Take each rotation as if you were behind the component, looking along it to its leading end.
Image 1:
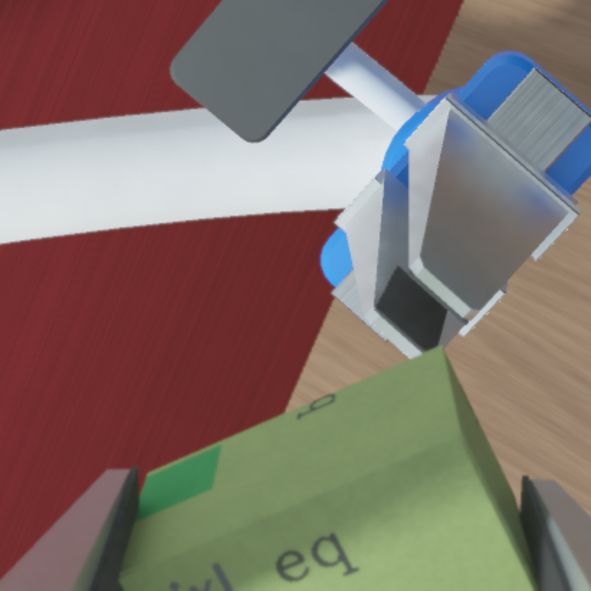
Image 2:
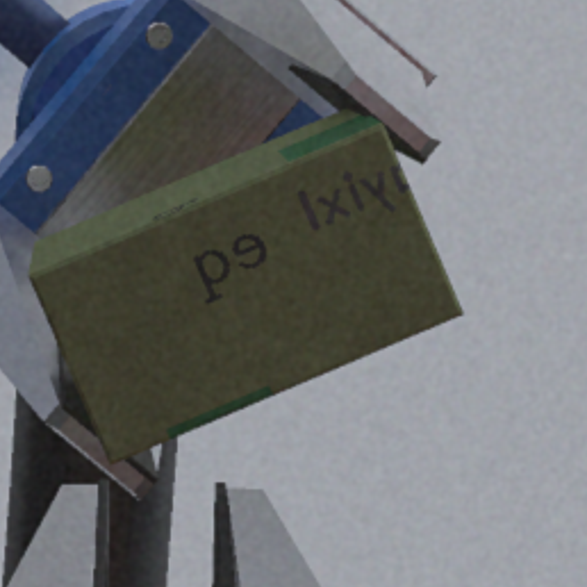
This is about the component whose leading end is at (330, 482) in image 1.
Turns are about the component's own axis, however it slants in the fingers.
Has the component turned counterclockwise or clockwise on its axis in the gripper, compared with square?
counterclockwise

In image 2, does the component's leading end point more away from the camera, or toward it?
toward
